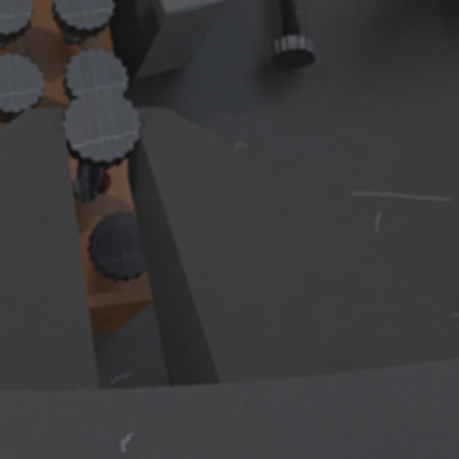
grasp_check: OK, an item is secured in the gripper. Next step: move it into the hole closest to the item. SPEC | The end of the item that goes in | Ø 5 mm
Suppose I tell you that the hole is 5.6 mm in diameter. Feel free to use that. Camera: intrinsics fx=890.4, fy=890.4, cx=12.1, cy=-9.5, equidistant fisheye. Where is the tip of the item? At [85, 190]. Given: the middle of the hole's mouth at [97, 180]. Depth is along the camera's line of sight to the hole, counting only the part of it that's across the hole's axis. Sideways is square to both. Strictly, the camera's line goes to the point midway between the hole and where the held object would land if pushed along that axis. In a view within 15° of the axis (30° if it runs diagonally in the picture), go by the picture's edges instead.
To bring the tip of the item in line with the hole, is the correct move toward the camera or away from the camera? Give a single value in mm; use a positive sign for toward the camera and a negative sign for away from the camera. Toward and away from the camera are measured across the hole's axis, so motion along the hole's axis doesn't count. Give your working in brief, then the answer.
Tip at [85, 190], hole at [97, 180]
Gap along the axis ≈ 3.8 mm
Pushed straight in, it lands at [82, 196]
Its miss has a component of 21.0 px toward the camera
Scale that way ≈ 4.88 px/mm
Offset = 21.0 / 4.88 = 4.3 mm
=> -4.3
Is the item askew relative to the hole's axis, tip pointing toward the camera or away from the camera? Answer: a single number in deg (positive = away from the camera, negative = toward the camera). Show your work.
If it were straight, the item would be seen about 21° from end-on
It's seen about 18° from end-on
Its rear end leans 21 - 18 = 3° toward the camera, so its tip points away from the camera
=> 3
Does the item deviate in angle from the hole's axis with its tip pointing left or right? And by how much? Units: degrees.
5° right
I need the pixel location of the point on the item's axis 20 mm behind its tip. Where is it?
[94, 153]
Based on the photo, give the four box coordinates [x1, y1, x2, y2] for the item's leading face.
[72, 178, 98, 202]
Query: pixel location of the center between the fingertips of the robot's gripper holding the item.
[95, 141]
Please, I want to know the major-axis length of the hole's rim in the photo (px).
29
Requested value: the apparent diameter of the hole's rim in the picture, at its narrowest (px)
27
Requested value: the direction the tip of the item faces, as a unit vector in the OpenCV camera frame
[0.00, 0.50, 0.86]
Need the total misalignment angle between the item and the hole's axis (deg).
6
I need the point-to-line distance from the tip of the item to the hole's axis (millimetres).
4.4
